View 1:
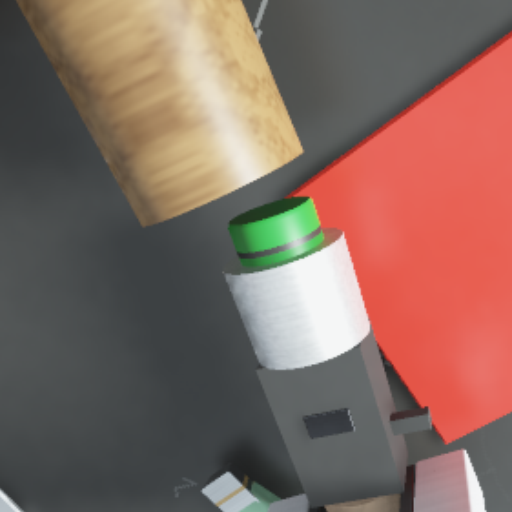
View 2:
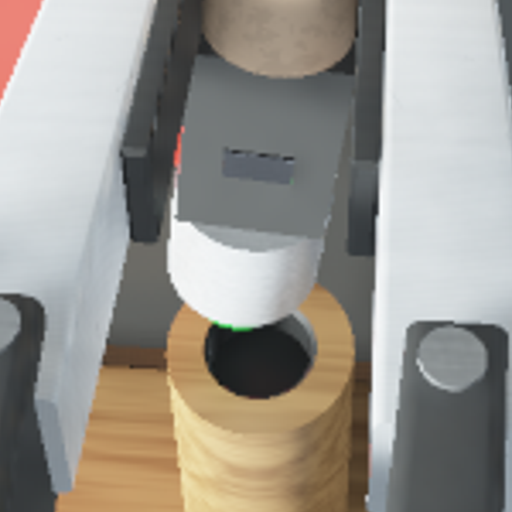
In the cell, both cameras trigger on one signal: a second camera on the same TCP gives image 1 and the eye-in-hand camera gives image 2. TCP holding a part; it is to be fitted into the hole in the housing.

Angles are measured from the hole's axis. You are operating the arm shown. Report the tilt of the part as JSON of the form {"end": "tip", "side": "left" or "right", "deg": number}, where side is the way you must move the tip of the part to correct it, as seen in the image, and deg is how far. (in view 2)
{"end": "tip", "side": "right", "deg": 7}
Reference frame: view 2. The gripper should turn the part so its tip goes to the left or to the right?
So the tip goes to the right.
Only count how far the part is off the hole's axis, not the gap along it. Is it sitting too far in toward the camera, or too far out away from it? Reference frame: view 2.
Too far out away from it
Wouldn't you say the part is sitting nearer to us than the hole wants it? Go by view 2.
No
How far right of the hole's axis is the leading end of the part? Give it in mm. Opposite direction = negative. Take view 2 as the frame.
-2
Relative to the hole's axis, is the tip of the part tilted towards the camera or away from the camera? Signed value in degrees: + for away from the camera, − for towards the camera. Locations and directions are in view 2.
1
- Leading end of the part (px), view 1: (269, 210)
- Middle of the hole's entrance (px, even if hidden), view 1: (222, 187)
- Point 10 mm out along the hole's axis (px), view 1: (256, 256)
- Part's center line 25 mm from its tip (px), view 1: (321, 363)
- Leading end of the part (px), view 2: (239, 286)
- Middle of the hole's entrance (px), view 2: (260, 346)
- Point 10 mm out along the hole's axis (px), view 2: (258, 302)
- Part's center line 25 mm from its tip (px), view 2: (257, 164)
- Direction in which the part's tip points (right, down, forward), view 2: [-0.12, 0.76, 0.64]
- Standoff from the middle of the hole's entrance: 6 mm
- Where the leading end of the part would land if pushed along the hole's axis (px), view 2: (240, 311)
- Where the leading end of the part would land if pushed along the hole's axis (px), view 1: (251, 171)
